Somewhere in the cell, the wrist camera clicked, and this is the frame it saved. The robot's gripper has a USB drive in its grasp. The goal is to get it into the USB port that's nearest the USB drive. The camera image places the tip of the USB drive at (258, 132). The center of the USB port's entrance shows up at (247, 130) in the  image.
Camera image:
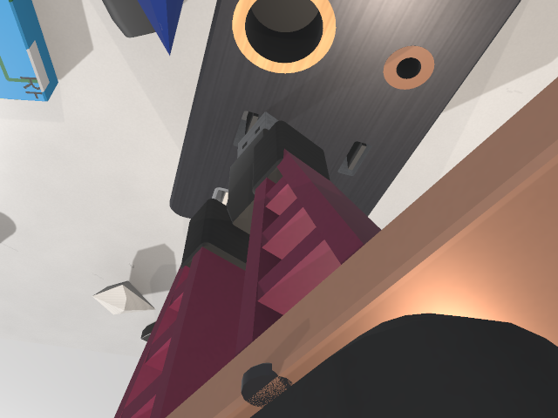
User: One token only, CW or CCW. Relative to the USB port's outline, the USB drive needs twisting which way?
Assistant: CCW

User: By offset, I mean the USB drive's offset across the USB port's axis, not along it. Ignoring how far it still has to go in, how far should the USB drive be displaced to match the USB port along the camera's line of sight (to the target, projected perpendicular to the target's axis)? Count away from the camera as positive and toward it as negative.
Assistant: +1 mm

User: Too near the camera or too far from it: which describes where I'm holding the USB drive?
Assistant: Too near the camera.

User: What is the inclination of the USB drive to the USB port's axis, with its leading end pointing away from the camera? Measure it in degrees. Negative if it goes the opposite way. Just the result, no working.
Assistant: 13
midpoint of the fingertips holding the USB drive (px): (254, 188)
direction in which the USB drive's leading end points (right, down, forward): [-0.05, -0.58, 0.81]
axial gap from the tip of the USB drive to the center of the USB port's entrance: 0.2 cm
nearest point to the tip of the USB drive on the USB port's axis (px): (247, 134)
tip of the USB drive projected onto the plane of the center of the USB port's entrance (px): (258, 128)
